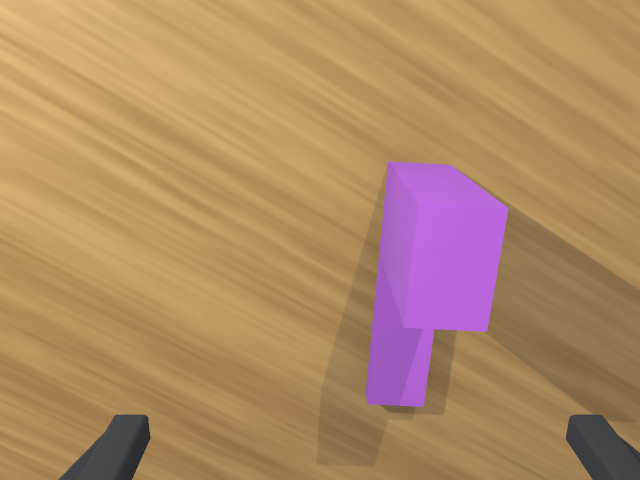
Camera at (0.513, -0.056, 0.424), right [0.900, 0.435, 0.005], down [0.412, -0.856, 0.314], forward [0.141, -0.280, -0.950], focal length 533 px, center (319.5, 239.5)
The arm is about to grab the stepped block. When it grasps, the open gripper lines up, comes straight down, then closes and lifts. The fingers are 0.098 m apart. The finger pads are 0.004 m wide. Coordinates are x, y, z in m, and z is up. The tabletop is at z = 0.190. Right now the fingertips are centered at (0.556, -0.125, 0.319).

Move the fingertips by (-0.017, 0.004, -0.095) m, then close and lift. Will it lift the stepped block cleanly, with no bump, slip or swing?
No.

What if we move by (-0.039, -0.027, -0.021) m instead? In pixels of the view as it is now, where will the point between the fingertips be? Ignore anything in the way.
(183, 398)
